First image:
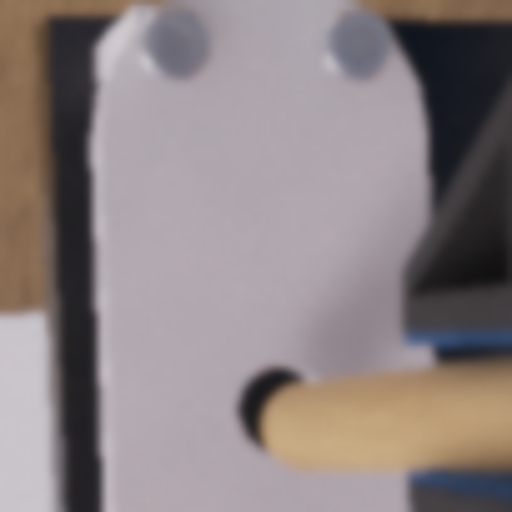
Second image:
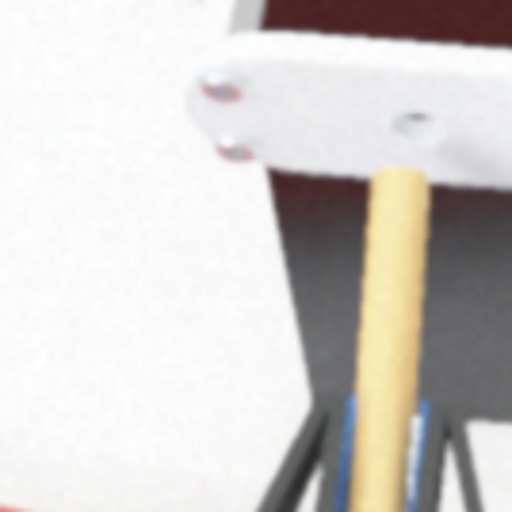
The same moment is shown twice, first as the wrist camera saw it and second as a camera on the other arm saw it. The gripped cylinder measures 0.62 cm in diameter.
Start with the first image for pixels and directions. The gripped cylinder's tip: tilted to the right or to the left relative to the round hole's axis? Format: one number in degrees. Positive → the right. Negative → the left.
-5
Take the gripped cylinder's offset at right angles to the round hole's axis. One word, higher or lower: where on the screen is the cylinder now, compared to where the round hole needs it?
lower
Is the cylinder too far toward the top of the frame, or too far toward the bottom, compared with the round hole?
Too far toward the bottom
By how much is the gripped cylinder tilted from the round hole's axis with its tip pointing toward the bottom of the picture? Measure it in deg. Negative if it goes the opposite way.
4
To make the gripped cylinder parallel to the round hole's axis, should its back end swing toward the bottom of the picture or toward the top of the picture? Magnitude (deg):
4° down
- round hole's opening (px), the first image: [282, 409]
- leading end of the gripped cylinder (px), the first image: [304, 426]
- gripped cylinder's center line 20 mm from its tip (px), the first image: [409, 420]
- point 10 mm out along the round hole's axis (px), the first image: [314, 415]
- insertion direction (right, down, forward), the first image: [-0.26, -0.03, 0.97]
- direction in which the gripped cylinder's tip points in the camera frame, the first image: [-0.35, 0.04, 0.94]
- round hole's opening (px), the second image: [417, 129]
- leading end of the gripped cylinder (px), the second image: [401, 177]
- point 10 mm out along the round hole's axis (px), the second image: [405, 205]
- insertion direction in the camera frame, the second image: [0.08, -0.84, 0.53]
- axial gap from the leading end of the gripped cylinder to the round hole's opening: 6.5 mm
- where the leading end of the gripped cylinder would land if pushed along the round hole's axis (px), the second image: [408, 129]
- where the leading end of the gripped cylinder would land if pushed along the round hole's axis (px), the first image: [284, 422]
